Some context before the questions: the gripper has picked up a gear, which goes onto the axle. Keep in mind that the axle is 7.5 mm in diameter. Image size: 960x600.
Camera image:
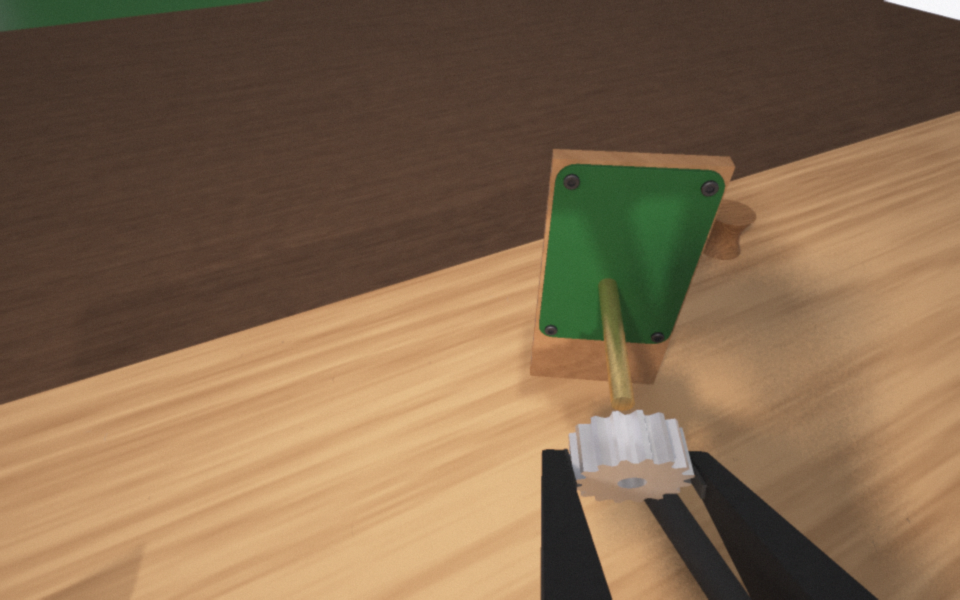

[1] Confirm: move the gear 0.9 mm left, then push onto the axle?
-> Not yet. That move goes the wrong way. Tilt the gear's rear end 3° left and 8° towards the camera, pivoting on its leading end. Shift the gear 0.9 mm right. Then guide it straight on.

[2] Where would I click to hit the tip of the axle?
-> (622, 404)

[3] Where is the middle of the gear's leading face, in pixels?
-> (623, 436)

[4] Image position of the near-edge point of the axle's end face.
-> (622, 397)

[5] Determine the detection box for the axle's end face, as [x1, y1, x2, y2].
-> [610, 397, 634, 410]

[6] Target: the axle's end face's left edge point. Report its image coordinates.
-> (610, 404)

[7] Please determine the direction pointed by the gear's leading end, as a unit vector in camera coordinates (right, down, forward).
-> [0.02, -0.77, 0.64]

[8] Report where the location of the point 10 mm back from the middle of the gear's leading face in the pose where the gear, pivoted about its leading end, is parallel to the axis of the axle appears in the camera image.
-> (627, 466)

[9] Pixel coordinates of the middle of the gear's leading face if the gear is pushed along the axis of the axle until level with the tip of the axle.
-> (619, 403)

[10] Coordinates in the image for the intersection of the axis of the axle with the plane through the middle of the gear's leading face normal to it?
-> (627, 436)
